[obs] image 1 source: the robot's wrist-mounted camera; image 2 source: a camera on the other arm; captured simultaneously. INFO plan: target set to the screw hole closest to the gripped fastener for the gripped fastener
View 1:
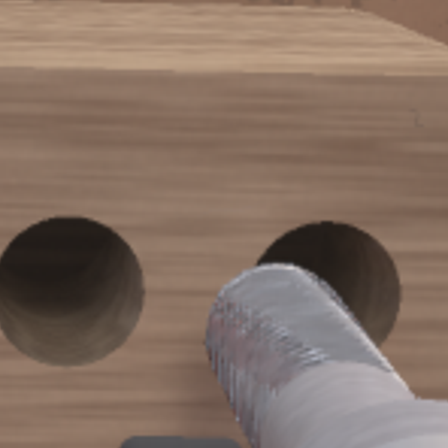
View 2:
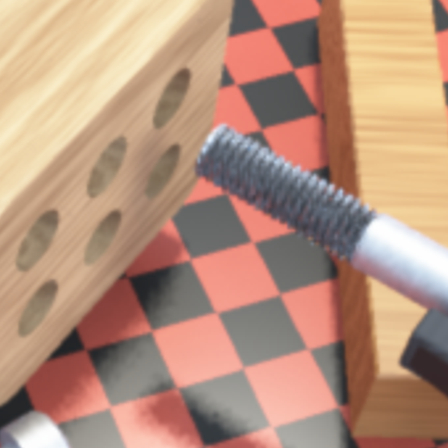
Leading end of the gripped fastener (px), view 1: (274, 331)
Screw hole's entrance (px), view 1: (324, 297)
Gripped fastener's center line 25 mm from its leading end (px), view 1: (328, 419)
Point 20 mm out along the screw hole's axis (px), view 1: (370, 352)
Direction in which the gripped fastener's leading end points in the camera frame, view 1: [0.00, -0.25, 0.97]
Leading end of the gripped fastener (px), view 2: (209, 149)
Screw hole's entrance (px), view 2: (172, 98)
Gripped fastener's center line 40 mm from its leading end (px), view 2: (420, 269)
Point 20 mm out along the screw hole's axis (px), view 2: (271, 153)
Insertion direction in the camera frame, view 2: [-0.80, -0.52, 0.30]
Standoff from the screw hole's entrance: 11.1 mm
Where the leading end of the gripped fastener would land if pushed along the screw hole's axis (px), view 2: (154, 118)
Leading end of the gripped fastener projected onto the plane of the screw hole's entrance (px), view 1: (254, 302)

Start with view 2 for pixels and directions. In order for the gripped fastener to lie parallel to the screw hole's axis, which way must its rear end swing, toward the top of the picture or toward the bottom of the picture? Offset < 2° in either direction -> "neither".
neither

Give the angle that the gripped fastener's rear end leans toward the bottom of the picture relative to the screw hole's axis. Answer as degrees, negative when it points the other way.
1

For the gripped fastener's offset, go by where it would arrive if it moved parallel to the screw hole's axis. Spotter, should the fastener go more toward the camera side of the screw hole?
No

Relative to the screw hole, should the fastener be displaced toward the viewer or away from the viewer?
Away from the viewer

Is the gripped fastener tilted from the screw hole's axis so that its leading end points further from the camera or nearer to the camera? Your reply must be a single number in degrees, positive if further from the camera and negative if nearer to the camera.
-1
